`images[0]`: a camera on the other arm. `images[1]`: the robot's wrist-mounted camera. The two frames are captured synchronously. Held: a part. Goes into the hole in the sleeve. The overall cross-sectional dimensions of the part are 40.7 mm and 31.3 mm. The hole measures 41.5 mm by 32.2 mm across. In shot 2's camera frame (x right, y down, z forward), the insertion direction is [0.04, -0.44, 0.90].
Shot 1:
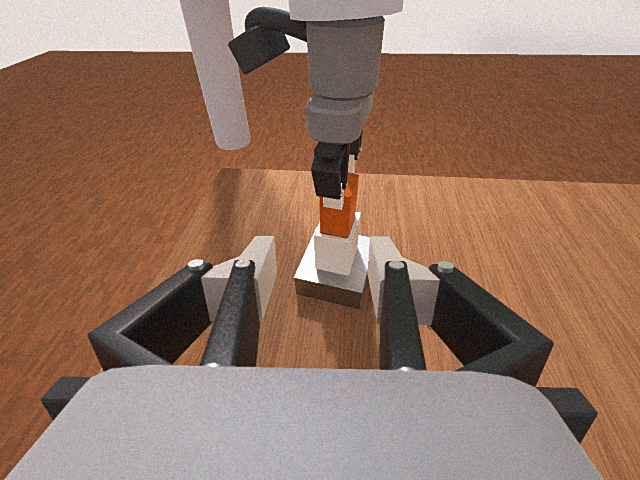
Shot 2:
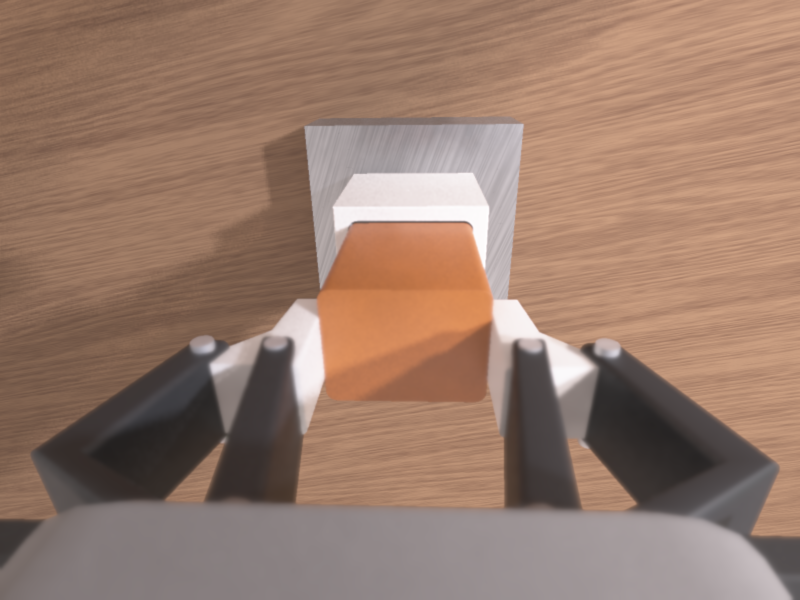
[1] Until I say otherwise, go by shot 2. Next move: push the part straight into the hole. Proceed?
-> Yes. It's lined up and straight, so slide it straight in.
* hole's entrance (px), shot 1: (338, 223)
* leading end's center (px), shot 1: (338, 222)
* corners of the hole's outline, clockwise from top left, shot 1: (329, 209), (356, 214), (348, 239), (318, 233)
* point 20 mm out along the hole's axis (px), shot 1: (338, 209)
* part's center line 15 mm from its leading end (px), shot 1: (338, 212)
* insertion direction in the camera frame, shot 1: [0.02, 0.71, 0.71]
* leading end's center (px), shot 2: (410, 267)
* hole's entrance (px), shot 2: (410, 266)
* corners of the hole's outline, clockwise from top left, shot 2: (347, 220), (474, 220), (469, 308), (352, 308)
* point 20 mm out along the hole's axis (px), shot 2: (409, 290)
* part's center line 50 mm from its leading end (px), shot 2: (405, 343)
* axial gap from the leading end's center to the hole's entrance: 1.1 mm
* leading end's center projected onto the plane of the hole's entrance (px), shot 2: (410, 266)
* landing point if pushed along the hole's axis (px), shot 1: (338, 223)
